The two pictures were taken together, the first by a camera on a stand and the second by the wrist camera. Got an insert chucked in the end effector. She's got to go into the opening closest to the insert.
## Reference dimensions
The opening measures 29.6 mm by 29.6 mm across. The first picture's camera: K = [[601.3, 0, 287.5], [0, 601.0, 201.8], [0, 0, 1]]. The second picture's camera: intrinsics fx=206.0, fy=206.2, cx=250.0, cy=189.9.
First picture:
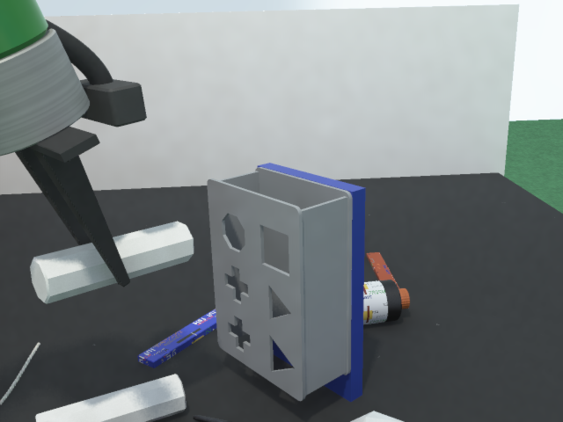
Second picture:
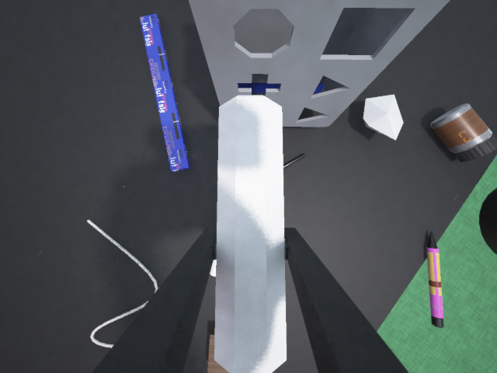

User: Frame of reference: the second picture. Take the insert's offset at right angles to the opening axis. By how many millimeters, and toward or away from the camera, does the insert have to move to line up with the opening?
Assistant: 3.1 mm away from the camera.
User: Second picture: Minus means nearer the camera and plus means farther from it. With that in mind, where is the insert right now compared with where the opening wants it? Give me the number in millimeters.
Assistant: -3.1 mm
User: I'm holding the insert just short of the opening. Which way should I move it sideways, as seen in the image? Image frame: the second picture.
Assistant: Right.
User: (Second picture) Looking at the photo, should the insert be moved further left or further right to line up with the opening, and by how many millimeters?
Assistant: Further right, 5.9 mm
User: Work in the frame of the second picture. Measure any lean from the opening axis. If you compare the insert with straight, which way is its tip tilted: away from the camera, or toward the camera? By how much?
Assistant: Away from the camera, 2 degrees
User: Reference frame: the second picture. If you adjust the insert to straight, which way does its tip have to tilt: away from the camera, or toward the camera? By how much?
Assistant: Toward the camera, 2 degrees
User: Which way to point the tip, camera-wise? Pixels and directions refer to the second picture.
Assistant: Toward the camera.
